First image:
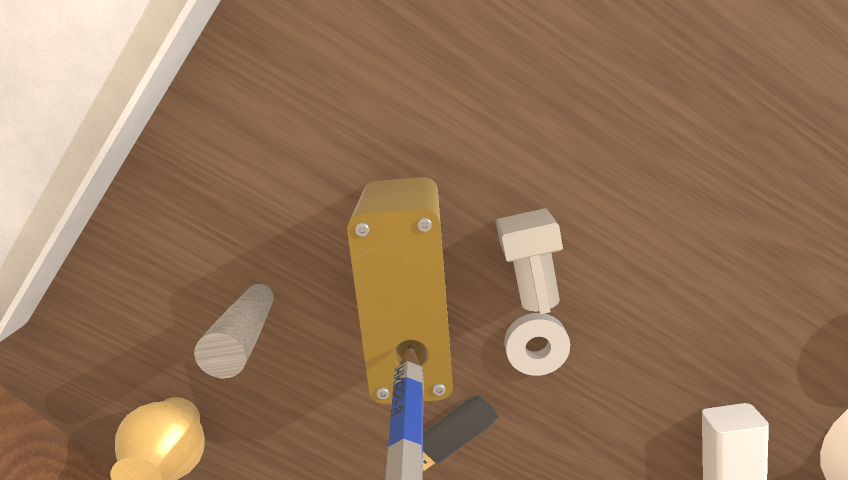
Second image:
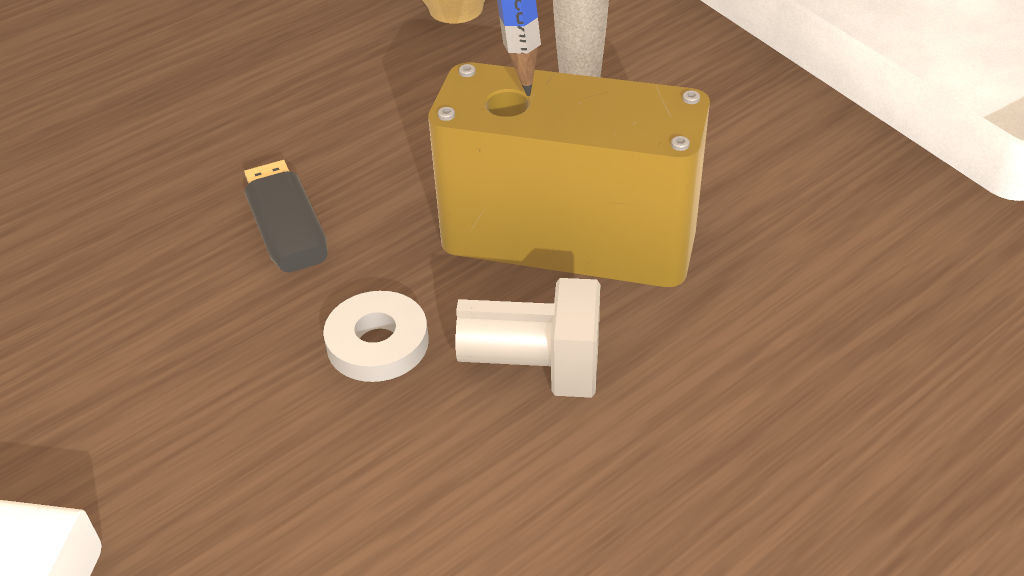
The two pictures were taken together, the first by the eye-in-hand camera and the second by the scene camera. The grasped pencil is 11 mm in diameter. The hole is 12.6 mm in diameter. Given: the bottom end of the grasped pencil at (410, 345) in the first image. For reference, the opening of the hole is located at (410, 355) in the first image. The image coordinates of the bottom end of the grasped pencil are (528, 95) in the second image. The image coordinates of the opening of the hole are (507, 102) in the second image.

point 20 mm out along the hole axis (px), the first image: (409, 384)
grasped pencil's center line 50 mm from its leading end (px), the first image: (406, 444)
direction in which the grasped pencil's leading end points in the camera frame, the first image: [0.00, -0.41, 0.91]
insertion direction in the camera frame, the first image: [0.01, -0.33, 0.94]
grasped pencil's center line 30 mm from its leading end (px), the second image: (516, 3)
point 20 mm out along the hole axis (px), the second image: (504, 44)
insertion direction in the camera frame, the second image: [0.03, 0.71, 0.71]
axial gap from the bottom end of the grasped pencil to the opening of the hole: 4.0 mm
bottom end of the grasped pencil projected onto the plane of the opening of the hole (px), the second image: (528, 106)
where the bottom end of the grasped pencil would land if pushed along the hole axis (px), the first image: (410, 339)

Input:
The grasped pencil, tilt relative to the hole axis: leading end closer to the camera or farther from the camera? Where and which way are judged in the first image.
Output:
closer

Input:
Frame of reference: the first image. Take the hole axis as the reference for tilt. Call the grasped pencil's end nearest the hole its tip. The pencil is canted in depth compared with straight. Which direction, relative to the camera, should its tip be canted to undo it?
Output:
Away from the camera

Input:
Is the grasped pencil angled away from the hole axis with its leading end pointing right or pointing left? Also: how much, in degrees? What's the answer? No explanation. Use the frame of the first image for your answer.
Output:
left, 0.4°

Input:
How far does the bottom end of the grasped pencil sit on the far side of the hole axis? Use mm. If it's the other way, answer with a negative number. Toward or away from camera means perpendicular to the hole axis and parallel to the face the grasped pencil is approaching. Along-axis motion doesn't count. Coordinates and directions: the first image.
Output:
-6.7

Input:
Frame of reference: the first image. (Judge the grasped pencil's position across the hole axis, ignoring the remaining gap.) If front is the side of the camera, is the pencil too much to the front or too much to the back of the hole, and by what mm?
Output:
Too much to the front, 6.7 mm.

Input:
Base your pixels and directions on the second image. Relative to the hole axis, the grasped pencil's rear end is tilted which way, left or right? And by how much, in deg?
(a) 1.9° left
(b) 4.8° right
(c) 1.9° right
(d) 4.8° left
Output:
d

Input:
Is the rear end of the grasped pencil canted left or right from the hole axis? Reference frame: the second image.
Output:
left
